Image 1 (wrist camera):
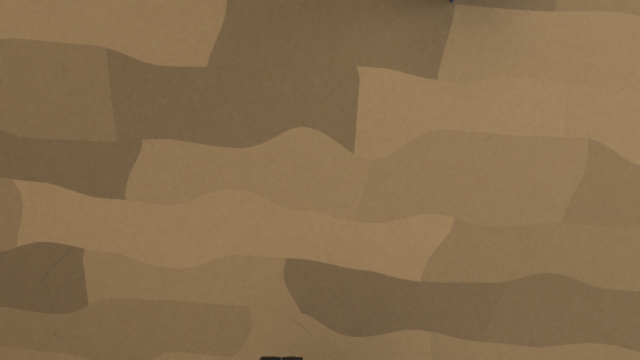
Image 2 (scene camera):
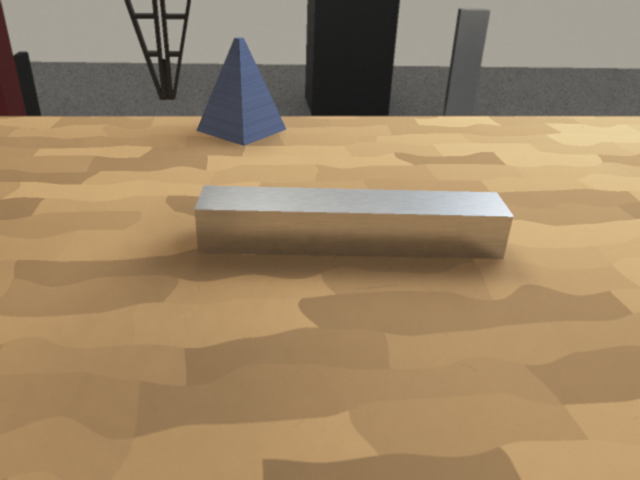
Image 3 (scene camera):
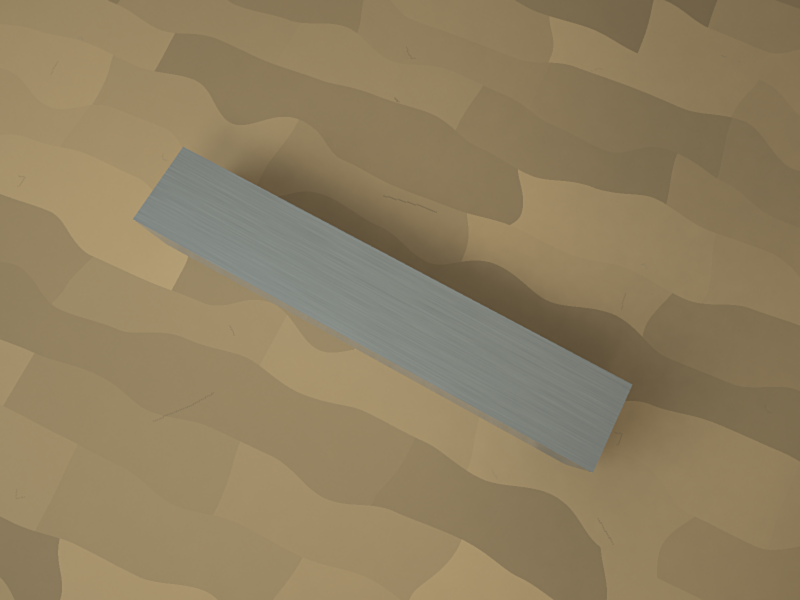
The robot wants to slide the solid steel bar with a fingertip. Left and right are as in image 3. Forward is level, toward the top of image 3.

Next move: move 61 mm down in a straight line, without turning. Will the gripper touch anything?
No
